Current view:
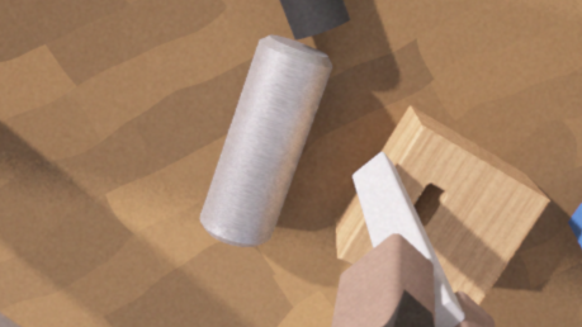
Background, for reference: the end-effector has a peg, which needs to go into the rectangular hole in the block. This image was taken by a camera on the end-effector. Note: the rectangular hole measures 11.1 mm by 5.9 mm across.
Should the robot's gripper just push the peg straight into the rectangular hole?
Not yet. Tilt the peg's back end 2° left and 5° closer to the camera, pivoting on its tip. Twist it 20° counterclockwise, as seen from its back end. Move the peg 10.0 mm right and 14.2 mm farther from the camera. Then guide it straight in.
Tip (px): (373,169)
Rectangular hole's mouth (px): (427,205)
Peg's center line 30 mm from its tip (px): (392,221)
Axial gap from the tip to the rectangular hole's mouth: 1.7 mm
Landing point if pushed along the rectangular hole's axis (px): (372,167)
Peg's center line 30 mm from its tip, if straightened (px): (382,213)
